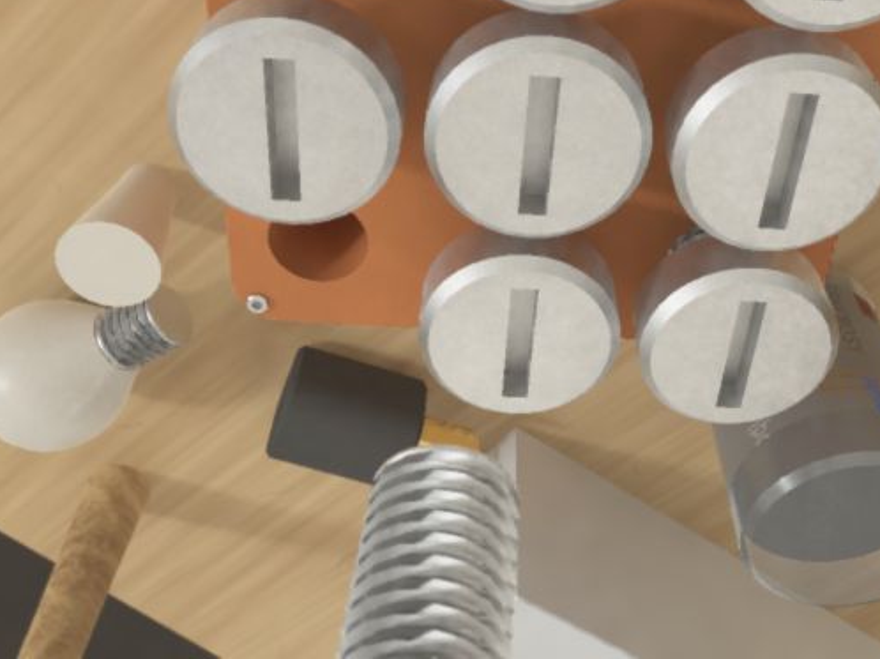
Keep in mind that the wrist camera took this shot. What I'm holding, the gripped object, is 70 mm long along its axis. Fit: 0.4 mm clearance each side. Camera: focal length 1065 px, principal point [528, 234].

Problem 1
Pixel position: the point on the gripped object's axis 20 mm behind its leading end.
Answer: [428, 625]
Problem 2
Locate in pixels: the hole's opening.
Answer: [318, 241]
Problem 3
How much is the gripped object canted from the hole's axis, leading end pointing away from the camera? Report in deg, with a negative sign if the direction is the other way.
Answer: -2
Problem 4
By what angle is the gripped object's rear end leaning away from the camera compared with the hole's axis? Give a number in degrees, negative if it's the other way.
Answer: 2
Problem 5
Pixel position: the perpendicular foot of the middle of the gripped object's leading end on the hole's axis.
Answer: [226, 583]
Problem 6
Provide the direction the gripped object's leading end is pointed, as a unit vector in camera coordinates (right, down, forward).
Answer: [0.04, -0.57, 0.82]
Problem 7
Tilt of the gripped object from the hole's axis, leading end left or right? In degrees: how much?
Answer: Right, 3°
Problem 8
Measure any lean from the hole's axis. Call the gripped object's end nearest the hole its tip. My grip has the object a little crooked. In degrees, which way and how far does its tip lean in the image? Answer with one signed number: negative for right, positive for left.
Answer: -3°
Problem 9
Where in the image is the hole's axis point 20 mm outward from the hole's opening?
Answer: [302, 298]
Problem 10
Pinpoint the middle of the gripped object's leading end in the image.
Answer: [445, 492]
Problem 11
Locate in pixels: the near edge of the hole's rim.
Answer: [323, 199]
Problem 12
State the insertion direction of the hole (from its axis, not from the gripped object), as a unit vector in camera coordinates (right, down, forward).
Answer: [-0.02, -0.55, 0.83]
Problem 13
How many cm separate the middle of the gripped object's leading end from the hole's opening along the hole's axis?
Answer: 8.66 cm
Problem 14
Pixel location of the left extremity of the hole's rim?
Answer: [267, 232]
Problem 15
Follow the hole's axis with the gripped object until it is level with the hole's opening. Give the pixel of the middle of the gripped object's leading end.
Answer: [466, 166]
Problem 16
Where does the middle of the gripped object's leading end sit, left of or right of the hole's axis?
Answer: Right
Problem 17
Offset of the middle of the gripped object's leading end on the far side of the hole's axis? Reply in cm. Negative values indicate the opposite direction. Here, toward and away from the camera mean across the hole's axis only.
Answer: -2.39
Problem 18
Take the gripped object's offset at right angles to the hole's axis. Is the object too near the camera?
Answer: Yes
